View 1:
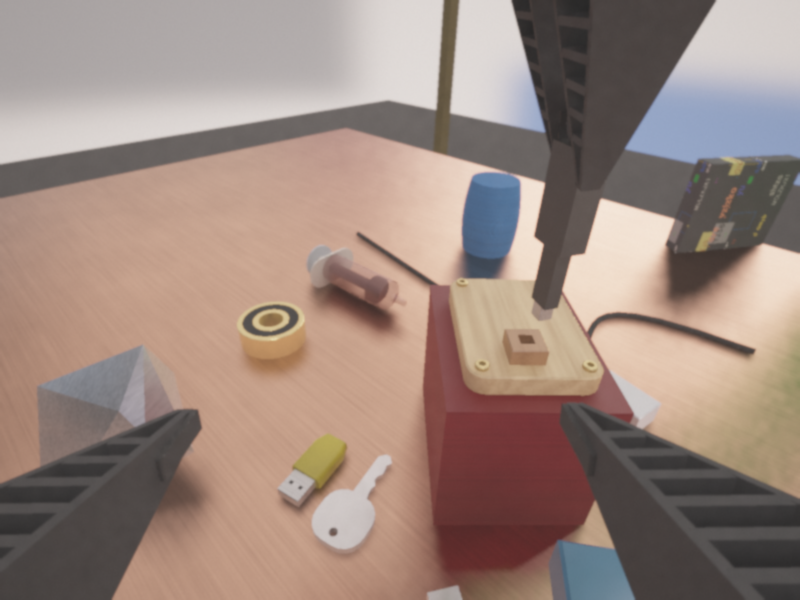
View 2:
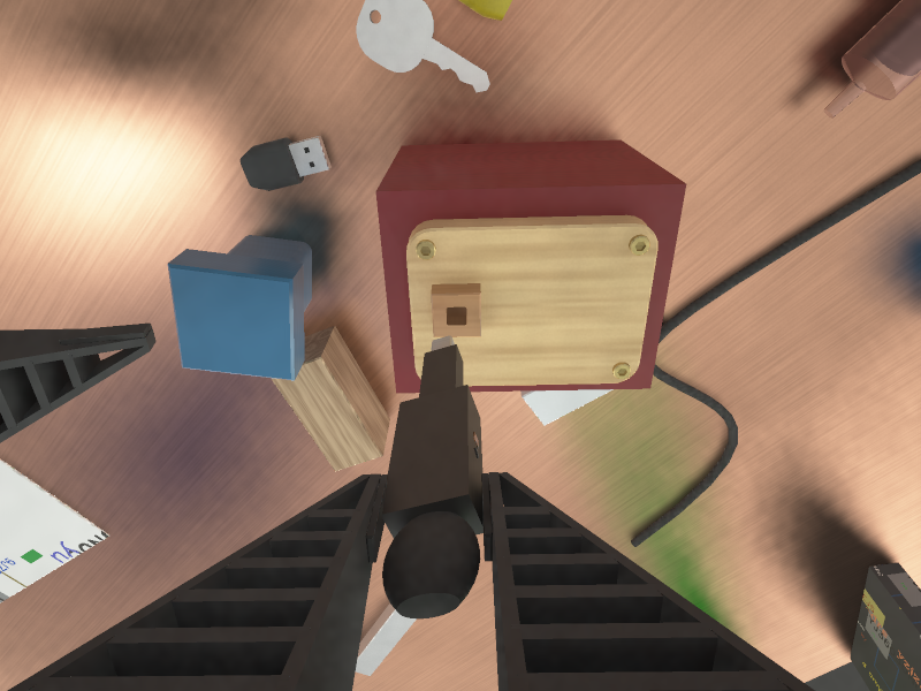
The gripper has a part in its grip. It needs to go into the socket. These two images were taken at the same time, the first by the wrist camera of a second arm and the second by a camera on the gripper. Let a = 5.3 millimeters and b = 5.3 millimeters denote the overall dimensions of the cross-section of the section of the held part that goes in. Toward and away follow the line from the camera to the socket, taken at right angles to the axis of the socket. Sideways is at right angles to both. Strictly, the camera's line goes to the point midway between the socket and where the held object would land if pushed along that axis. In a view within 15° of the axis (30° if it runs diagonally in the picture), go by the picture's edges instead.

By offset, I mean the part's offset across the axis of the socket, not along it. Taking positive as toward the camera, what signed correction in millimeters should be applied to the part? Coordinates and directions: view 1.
-2 mm

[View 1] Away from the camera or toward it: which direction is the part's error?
Toward the camera.

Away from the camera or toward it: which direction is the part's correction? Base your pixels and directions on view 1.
Away from the camera.

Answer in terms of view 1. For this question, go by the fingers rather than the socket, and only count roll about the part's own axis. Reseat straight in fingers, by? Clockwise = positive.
+17°

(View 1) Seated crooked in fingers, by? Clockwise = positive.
-17°

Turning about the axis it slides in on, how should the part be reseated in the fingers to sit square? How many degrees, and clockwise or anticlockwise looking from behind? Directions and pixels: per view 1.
17 degrees clockwise

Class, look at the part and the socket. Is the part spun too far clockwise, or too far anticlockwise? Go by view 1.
anticlockwise

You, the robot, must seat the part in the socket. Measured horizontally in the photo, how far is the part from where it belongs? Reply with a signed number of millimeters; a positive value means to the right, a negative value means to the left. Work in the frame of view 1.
+3 mm
